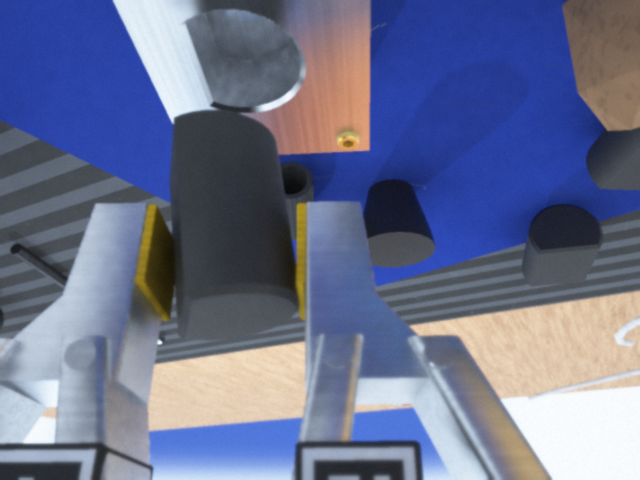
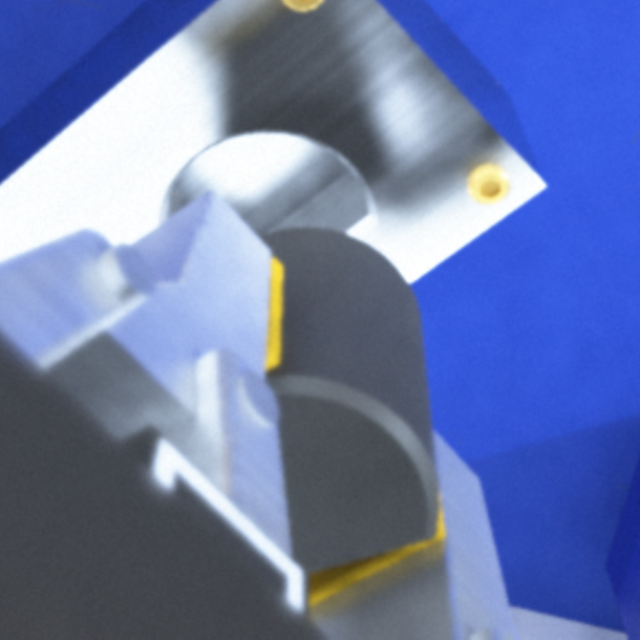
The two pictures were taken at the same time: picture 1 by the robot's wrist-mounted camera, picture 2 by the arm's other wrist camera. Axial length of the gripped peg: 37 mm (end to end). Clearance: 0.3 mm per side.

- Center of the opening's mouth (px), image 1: x=236, y=67
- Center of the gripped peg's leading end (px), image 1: x=210, y=149
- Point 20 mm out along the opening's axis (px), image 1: x=230, y=141
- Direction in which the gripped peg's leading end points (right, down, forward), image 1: [-0.16, -0.89, 0.42]
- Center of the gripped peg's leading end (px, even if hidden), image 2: x=309, y=326
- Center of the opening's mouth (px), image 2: x=267, y=228
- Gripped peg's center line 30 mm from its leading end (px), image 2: x=297, y=469
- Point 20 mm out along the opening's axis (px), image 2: x=266, y=316
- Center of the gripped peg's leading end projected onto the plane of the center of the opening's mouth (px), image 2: x=305, y=239
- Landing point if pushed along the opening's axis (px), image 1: x=218, y=77
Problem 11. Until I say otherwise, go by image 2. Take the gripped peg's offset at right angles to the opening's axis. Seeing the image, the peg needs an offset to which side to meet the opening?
The left
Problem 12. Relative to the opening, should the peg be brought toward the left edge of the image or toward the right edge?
It should be brought toward the left edge.
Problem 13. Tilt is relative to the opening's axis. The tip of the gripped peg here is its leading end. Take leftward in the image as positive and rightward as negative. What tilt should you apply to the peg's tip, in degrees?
4°
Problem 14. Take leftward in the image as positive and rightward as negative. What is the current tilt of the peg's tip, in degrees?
-4°
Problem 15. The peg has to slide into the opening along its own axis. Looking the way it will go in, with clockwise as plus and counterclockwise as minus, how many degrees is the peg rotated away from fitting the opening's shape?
+20°
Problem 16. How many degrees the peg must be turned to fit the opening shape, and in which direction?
20° counterclockwise
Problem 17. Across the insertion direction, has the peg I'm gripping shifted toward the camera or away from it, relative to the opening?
It has shifted away from the camera.
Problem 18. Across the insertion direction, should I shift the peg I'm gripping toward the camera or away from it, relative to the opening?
I should shift it toward the camera.
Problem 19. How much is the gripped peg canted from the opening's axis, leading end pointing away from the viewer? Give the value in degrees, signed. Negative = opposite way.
+9
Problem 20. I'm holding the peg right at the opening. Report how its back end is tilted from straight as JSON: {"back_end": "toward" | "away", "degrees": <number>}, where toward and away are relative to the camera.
{"back_end": "toward", "degrees": 9}
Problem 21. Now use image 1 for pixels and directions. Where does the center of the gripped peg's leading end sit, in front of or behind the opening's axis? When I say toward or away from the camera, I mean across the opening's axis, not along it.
Behind
